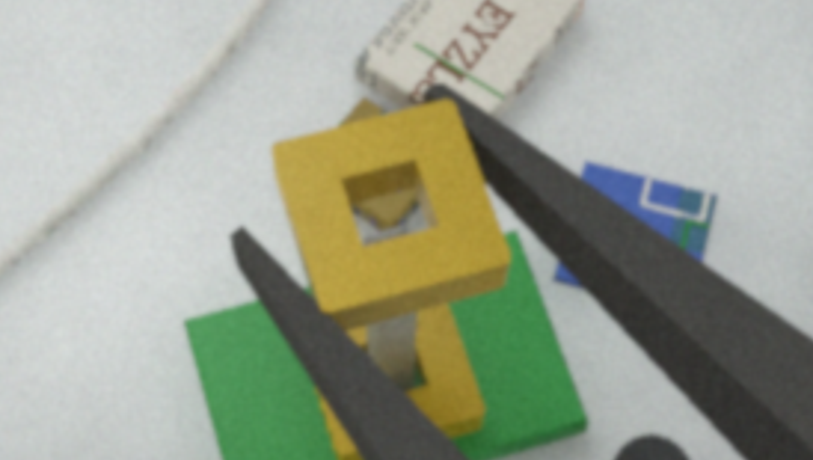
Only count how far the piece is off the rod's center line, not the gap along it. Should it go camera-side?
Yes.
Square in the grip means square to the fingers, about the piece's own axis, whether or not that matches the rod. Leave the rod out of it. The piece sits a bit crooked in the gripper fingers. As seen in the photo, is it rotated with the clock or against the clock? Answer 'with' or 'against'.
with
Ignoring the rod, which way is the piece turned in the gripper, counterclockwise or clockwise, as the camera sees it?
It's turned clockwise in the gripper.
